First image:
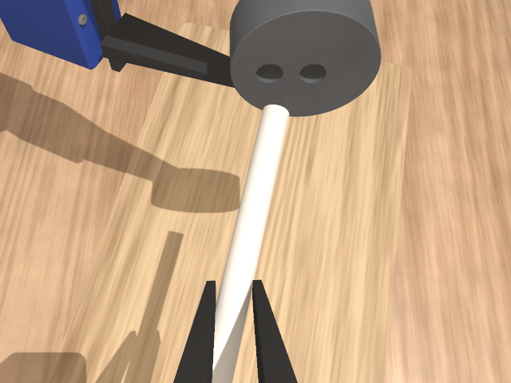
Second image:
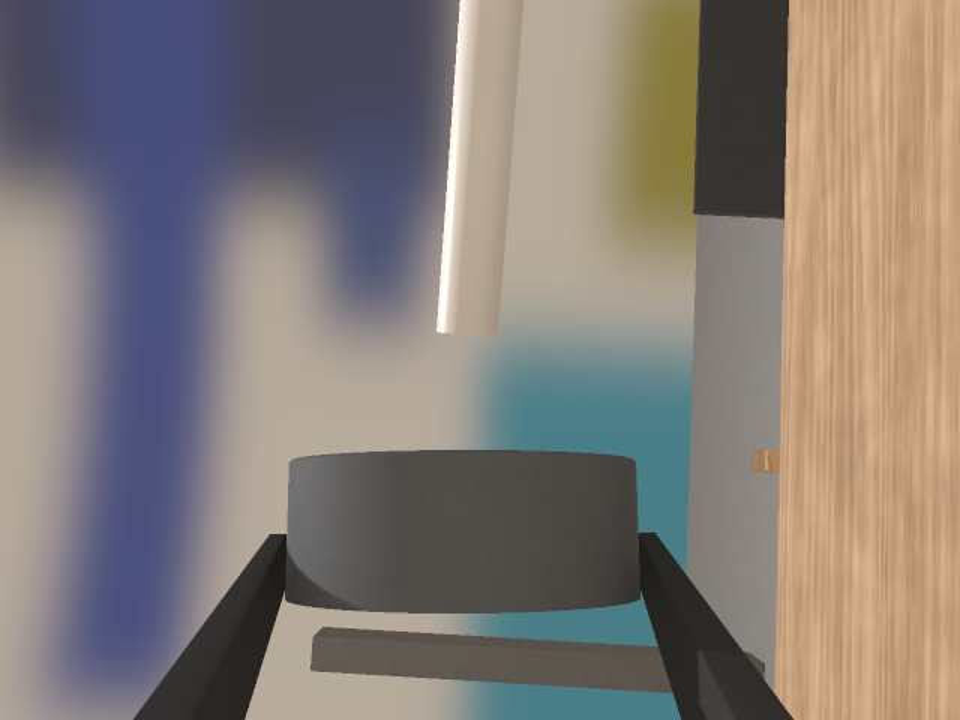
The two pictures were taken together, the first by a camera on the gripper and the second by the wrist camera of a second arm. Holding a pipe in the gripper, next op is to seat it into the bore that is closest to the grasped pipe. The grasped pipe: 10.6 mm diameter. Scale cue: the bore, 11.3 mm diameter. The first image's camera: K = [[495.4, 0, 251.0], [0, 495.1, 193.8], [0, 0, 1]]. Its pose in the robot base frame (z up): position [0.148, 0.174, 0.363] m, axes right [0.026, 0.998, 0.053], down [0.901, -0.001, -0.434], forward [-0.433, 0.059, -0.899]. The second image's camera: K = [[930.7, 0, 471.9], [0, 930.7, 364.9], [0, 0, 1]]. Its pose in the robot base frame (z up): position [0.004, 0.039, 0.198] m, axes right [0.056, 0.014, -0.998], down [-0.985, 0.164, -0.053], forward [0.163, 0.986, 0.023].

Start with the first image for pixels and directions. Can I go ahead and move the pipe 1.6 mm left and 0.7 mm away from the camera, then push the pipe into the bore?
Not yet. Tilt the pipe's back end 14° right and 3° toward the camera, pivoting on its tip. Then make that move, and push it straight in.

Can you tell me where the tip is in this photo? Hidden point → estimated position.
(276, 112)

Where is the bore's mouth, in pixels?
(269, 73)

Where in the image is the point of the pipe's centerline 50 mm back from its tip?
(249, 229)

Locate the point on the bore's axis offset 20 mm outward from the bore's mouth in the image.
(271, 111)

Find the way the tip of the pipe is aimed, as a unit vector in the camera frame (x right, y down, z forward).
[0.21, -0.89, 0.41]

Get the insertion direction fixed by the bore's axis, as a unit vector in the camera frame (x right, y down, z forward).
[-0.03, -0.87, 0.49]

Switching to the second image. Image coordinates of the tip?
(467, 333)

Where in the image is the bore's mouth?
(473, 456)

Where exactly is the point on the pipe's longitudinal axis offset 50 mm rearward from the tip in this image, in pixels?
(489, 35)

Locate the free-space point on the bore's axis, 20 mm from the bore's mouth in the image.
(472, 338)

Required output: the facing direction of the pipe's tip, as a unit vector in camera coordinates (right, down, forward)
[-0.07, 0.99, 0.07]

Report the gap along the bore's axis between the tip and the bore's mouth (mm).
21.1 mm

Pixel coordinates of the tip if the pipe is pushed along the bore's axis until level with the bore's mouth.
(467, 457)

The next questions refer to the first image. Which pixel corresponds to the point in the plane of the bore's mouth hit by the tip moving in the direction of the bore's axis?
(273, 72)

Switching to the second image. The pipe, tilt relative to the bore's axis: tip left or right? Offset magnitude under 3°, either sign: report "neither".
Left

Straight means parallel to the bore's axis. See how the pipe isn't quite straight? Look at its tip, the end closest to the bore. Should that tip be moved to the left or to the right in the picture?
Right
